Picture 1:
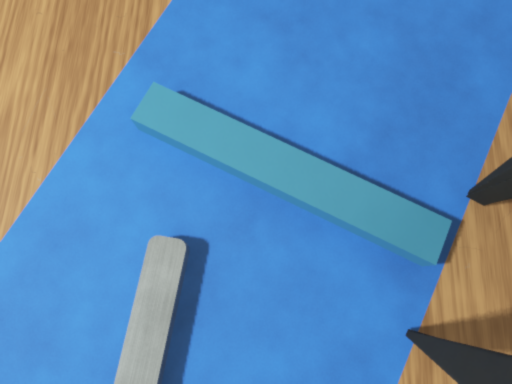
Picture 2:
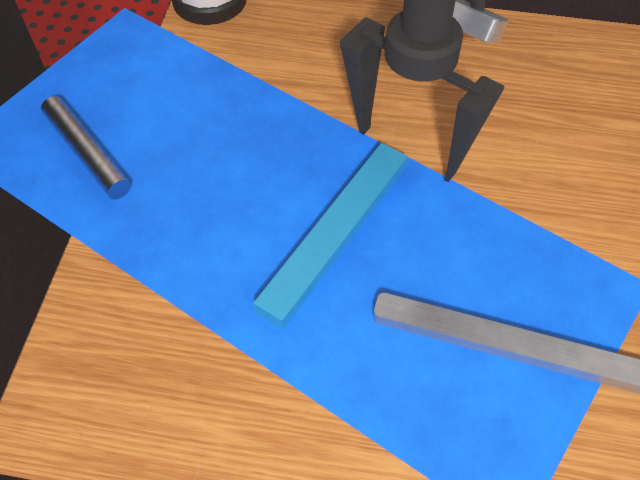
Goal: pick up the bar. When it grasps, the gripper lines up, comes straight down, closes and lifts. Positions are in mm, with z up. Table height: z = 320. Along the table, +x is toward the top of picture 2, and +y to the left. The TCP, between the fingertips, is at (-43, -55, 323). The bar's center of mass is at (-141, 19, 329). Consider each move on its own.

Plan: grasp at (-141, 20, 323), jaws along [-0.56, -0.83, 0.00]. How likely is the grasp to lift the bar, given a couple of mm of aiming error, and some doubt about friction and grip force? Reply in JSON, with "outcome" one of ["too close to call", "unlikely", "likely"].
{"outcome": "likely"}

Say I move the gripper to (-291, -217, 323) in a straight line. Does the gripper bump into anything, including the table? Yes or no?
Yes

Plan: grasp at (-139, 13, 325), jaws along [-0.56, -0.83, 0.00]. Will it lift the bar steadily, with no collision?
Yes

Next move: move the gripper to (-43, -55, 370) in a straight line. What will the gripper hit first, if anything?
Nothing

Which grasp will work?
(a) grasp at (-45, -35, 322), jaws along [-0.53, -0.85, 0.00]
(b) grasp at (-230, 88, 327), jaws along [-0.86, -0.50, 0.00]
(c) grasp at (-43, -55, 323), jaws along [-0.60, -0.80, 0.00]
(a)

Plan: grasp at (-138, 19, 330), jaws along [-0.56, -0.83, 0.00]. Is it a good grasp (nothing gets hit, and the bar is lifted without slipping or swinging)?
Yes.
